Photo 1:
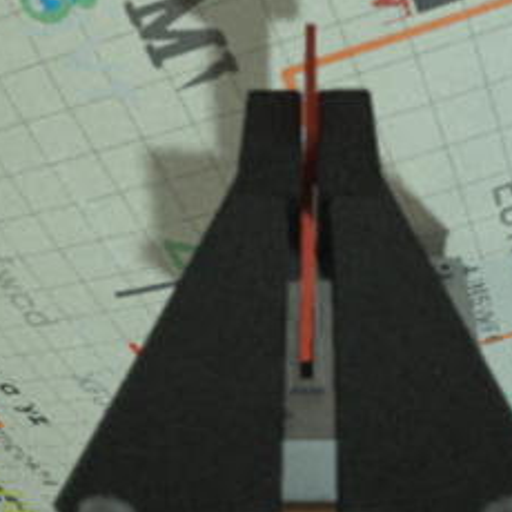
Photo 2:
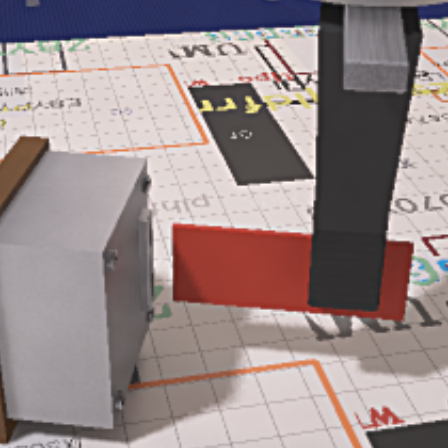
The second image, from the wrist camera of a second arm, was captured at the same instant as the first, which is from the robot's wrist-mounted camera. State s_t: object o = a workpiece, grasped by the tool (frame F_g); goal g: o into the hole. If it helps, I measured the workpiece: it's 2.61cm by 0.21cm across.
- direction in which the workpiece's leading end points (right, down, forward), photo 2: [-0.99, -0.08, 0.10]
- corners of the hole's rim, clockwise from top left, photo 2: (151,218), (153,296), (151,302), (149,224)

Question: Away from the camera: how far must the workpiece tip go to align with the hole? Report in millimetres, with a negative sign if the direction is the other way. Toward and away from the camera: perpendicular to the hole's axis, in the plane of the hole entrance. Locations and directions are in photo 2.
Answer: 0

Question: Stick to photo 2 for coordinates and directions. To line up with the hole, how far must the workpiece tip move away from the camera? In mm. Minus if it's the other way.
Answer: 0
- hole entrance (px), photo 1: (306,333)
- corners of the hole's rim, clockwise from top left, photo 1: (300,292), (313,292), (313,379), (299,379)
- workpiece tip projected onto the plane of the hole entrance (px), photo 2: (151,260)

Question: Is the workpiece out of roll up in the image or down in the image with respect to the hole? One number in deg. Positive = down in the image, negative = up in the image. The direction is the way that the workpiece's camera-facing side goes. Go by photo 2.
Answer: 0

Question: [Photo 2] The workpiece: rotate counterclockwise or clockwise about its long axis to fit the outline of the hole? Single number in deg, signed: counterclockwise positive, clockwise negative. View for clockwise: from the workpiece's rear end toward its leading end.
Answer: 0
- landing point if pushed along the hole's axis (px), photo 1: (305,333)
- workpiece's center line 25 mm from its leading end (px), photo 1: (307,239)
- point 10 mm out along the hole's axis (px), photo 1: (307,306)
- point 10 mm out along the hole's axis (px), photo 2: (184,264)
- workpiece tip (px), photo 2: (172,262)
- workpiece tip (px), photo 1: (305,316)
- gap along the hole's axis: 6 mm
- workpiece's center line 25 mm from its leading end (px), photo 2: (257,269)
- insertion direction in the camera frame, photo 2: [-0.99, -0.08, 0.10]
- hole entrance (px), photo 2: (151,261)
